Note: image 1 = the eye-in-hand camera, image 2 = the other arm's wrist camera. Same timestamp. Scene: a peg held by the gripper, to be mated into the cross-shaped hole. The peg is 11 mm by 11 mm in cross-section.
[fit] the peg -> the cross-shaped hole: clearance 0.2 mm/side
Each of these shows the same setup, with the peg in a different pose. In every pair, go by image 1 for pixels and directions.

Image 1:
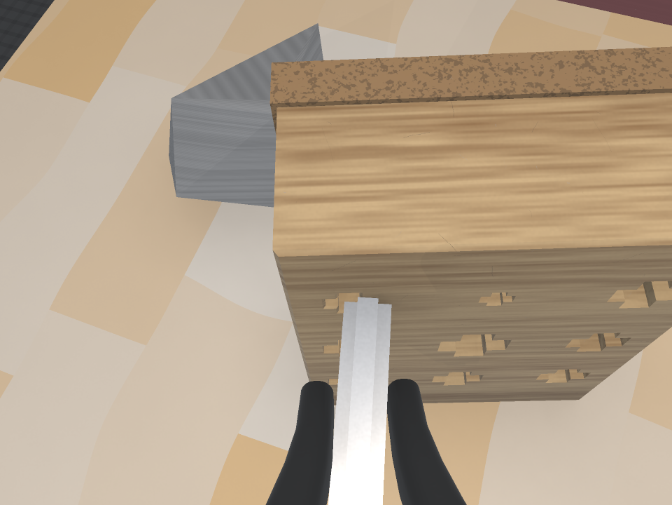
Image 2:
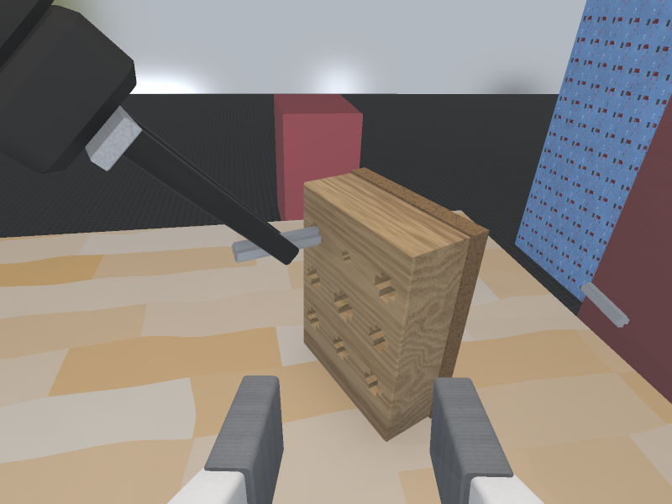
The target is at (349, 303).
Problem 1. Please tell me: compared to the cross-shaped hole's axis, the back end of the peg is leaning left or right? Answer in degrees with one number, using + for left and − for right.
5
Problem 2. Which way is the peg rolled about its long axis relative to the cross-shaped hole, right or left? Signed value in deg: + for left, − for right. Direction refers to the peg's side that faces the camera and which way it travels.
0
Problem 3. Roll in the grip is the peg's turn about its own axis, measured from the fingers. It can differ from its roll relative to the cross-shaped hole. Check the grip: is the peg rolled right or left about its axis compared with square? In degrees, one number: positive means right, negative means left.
0

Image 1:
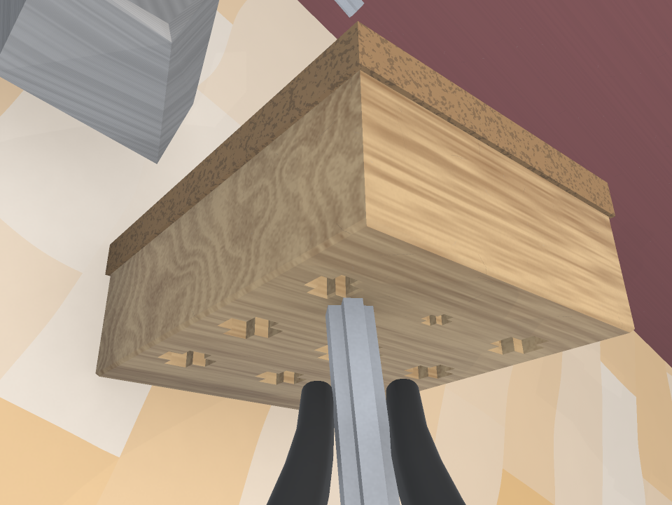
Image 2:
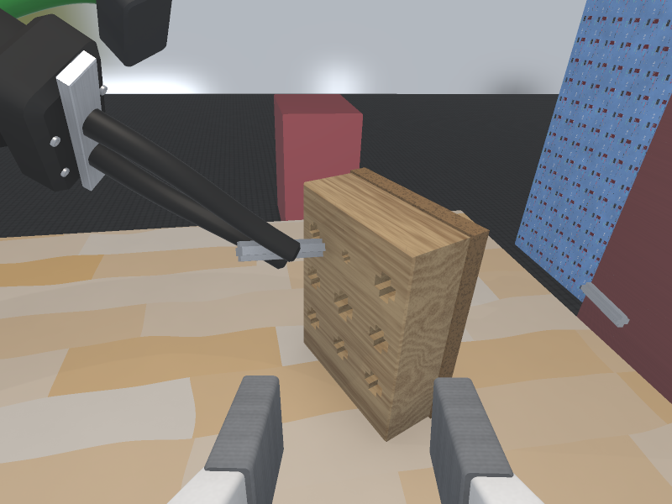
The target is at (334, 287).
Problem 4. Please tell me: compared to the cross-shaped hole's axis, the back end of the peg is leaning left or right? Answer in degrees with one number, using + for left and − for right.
-4
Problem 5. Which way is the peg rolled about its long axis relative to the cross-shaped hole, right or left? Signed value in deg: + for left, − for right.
31
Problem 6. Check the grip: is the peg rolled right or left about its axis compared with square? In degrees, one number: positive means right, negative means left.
11

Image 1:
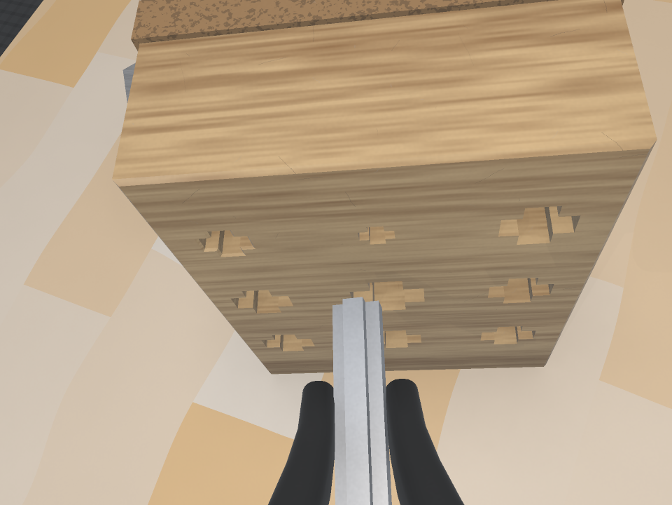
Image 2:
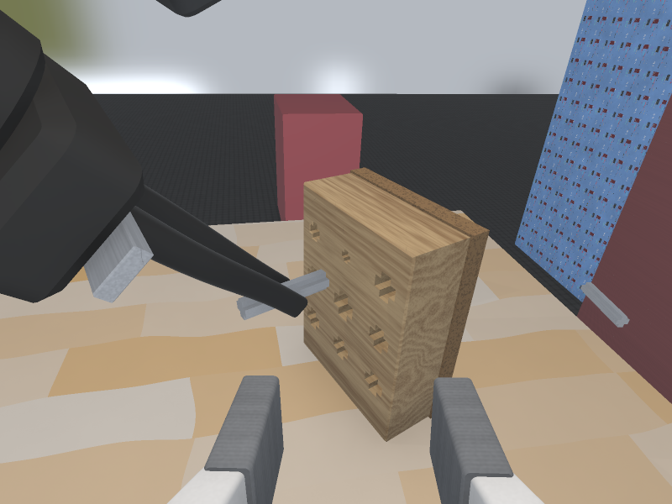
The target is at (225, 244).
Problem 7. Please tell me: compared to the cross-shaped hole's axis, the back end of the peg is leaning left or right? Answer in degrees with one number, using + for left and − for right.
-2
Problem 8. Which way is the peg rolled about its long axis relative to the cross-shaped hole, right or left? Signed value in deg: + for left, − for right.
5
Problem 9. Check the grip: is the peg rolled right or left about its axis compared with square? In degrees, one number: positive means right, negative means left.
-11

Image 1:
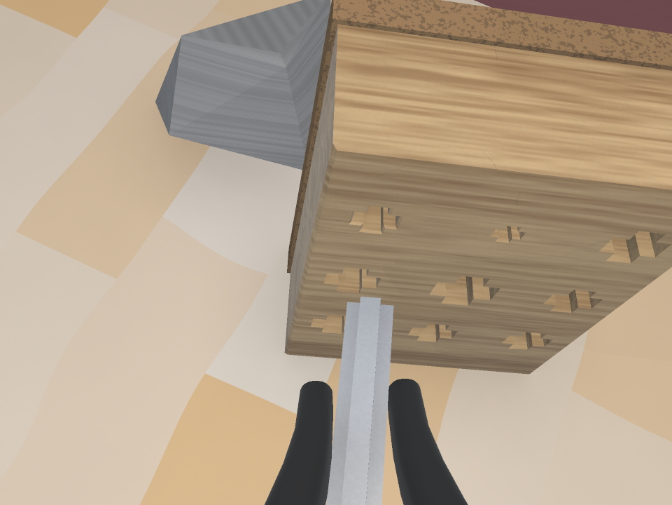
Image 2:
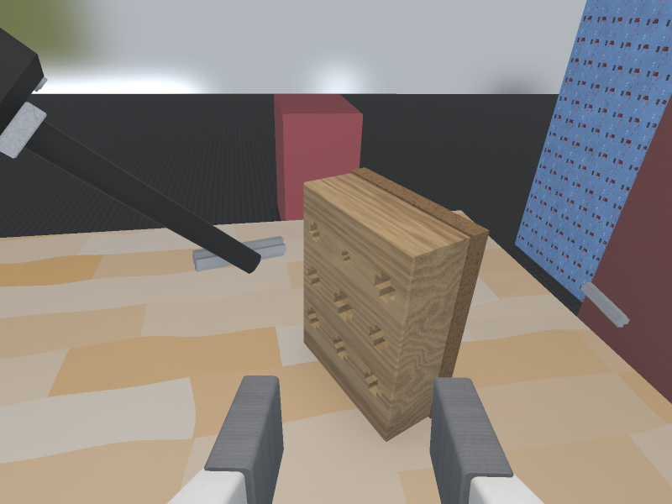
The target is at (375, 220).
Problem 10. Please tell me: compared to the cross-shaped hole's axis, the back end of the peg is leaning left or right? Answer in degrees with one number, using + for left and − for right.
4
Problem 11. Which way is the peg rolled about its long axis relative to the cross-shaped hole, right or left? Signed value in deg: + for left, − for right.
11
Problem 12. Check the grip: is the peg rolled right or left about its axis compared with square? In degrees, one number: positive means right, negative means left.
0
